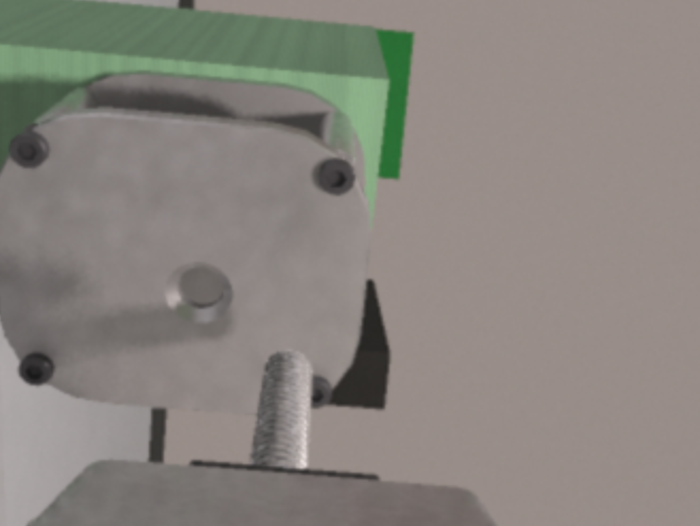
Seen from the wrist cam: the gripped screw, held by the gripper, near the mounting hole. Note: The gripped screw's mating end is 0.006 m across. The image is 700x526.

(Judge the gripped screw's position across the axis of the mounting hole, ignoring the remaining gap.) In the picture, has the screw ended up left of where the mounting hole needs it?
No
